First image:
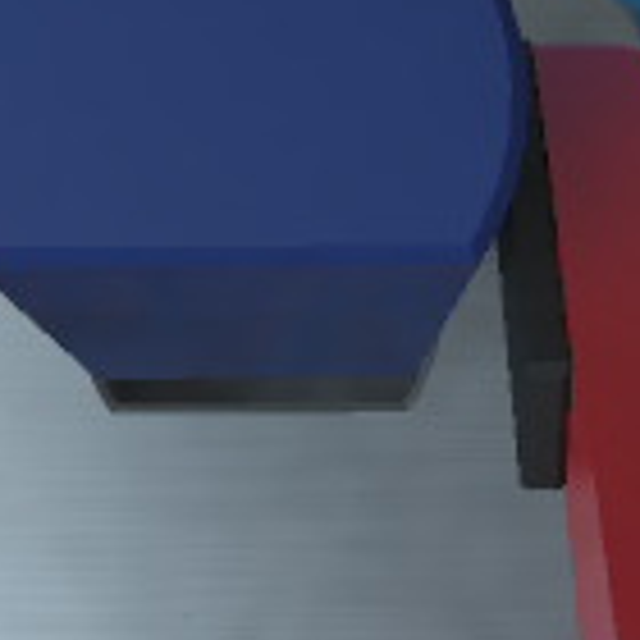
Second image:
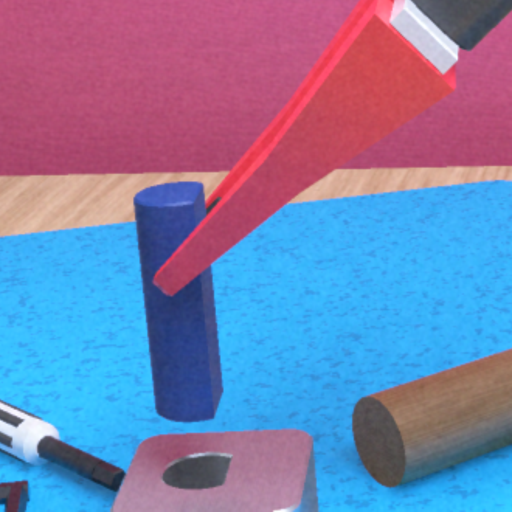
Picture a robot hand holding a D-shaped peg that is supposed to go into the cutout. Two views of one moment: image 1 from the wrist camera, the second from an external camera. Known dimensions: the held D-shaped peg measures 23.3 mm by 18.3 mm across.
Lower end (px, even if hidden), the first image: [254, 265]
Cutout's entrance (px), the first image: [260, 297]
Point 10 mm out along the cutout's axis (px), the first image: [257, 282]
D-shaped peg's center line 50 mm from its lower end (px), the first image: [235, 142]
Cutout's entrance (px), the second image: [203, 470]
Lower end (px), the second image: [196, 407]
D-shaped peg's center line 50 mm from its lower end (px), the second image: [179, 240]
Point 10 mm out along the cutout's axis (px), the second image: [199, 438]
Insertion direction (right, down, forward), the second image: [0.07, 0.97, 0.25]
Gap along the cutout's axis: 19.7 mm
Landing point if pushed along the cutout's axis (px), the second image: [202, 470]
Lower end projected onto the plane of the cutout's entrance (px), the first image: [260, 295]
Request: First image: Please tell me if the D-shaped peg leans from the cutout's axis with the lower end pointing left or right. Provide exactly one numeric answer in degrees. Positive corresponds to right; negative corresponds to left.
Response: 0
